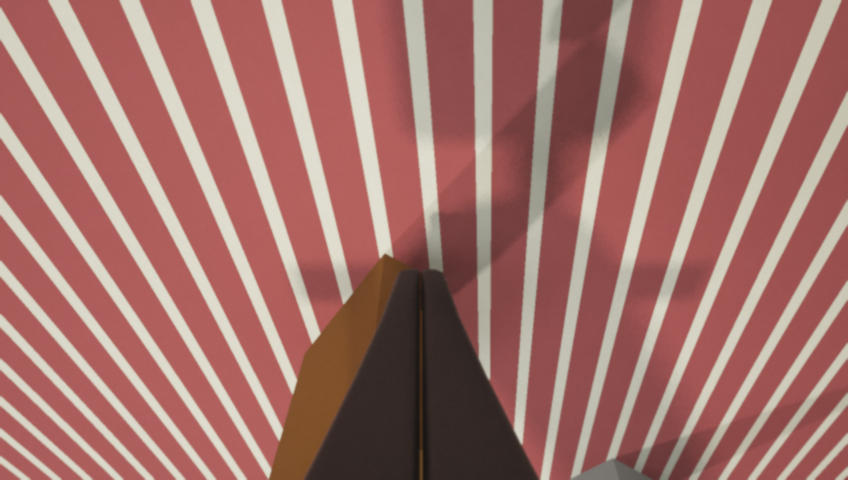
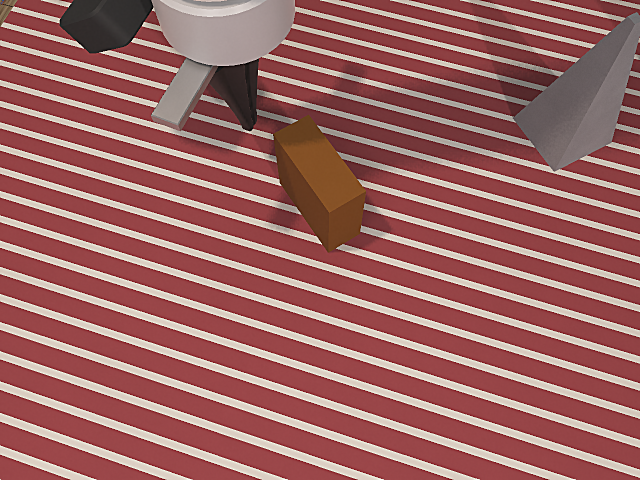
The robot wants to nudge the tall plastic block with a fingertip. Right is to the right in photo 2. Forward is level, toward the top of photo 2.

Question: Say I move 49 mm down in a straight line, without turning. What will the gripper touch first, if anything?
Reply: The table
